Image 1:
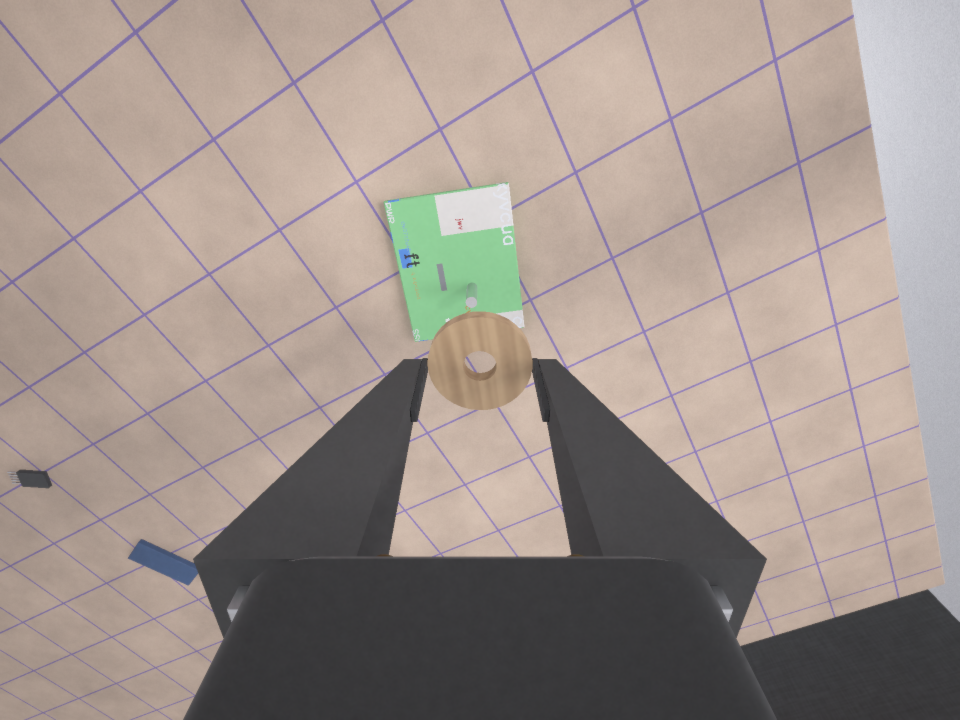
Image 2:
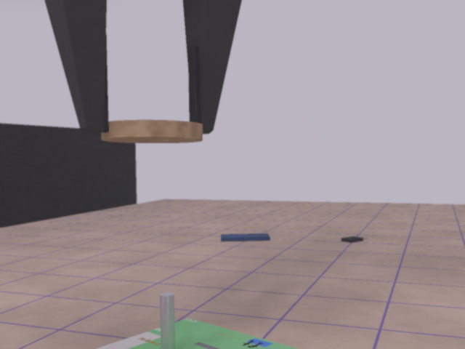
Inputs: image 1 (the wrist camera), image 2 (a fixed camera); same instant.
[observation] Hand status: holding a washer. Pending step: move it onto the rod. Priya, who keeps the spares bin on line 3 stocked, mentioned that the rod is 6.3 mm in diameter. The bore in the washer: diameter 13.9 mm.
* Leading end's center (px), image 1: (480, 358)
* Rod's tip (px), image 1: (471, 302)
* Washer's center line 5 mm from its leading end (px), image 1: (479, 364)
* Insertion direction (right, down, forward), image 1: [0.00, -0.45, 0.89]
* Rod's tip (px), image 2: (166, 294)
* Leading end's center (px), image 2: (152, 140)
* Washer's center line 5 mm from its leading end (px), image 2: (152, 129)
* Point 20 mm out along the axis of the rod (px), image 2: (166, 248)
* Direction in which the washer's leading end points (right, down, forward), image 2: [0.00, 1.00, 0.00]
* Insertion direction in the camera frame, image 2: [0.02, 1.00, 0.04]
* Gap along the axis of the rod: 67 mm
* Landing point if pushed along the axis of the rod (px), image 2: (156, 295)
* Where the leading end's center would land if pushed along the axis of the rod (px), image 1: (480, 304)

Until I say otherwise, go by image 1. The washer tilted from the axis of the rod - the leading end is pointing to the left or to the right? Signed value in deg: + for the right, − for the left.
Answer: +1.9

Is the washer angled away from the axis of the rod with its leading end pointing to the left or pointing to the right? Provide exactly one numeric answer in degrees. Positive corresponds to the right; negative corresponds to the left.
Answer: +1.9

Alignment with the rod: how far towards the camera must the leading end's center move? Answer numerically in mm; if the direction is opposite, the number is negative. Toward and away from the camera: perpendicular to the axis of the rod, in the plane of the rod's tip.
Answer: +1

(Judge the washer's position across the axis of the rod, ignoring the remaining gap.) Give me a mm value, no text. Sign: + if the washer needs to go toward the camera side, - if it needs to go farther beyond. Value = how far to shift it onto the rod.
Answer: 1
